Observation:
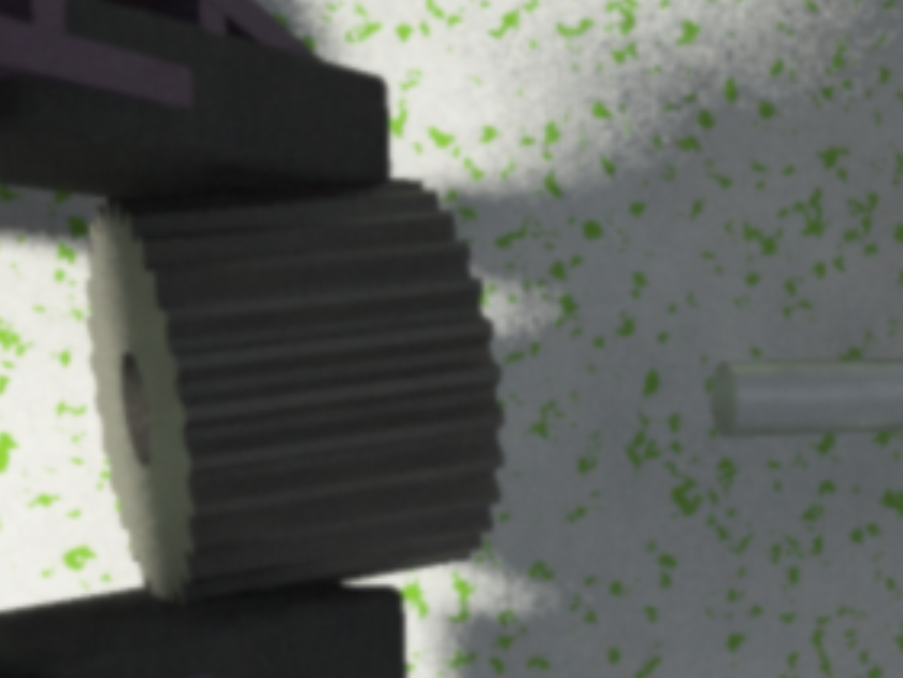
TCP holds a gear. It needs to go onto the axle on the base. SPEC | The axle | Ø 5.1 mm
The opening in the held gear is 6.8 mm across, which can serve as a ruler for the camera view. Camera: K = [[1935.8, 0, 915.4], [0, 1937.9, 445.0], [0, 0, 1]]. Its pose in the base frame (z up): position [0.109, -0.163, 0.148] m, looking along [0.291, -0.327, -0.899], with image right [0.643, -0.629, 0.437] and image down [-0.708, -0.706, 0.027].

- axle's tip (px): (723, 399)
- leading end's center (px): (429, 371)
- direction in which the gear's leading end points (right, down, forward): [0.83, -0.14, 0.54]

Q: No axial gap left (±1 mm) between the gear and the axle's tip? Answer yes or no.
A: no
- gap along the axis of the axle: 20 mm
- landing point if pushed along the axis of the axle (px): (722, 365)

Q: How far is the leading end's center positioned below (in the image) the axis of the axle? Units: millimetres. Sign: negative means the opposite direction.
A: -2

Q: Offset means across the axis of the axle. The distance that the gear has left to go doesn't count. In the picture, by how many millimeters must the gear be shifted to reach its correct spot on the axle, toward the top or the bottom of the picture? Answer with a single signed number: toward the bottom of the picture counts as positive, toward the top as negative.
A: +2 mm

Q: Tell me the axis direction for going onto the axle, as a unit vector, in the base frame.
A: [0.73, -0.68, 0.00]

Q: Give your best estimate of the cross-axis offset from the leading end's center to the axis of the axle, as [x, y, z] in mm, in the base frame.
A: [-1.6, -1.7, 0.1]

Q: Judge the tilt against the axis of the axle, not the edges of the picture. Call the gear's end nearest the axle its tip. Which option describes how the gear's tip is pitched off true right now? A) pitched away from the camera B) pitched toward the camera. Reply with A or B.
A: A

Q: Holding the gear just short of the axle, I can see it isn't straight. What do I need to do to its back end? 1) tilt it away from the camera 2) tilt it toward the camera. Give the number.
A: 1

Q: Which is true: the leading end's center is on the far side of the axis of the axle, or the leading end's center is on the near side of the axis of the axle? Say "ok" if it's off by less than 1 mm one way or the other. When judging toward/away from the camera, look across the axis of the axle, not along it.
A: ok

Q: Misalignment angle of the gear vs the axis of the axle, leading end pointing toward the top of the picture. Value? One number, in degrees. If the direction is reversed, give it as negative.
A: 6.1

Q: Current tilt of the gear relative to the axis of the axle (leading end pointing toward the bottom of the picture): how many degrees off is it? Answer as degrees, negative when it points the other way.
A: -6.1
